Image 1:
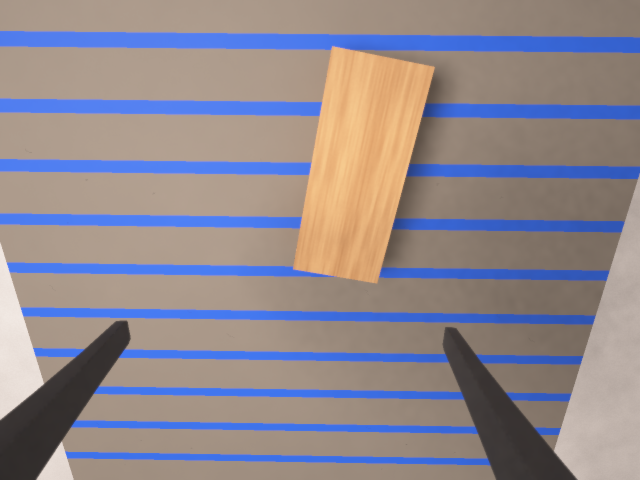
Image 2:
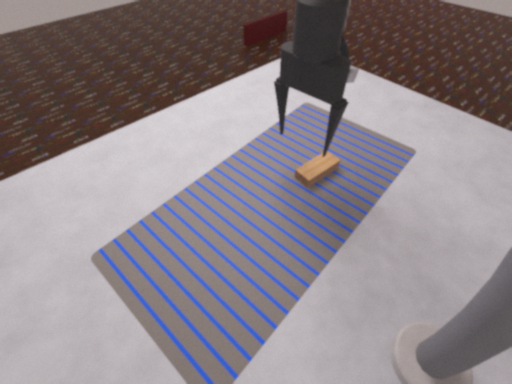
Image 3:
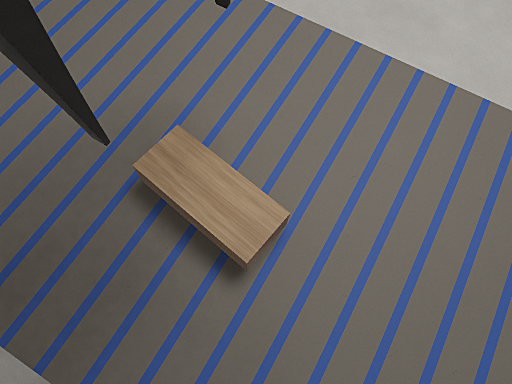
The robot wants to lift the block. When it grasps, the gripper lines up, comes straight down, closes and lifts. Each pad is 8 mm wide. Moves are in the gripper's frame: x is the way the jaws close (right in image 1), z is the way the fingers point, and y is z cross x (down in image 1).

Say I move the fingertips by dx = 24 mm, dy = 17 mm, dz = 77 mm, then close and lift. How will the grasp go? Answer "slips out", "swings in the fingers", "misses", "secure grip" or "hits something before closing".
slips out

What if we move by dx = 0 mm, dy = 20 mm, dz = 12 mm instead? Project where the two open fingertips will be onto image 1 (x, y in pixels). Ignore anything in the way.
(153, 359) and (426, 365)

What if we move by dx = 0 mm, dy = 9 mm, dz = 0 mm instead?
(133, 353) and (440, 360)

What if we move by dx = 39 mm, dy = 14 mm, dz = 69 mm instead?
(282, 272) and (481, 276)

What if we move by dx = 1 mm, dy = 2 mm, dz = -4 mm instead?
(129, 341) and (450, 347)

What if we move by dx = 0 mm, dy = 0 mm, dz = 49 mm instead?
(183, 261) and (411, 265)
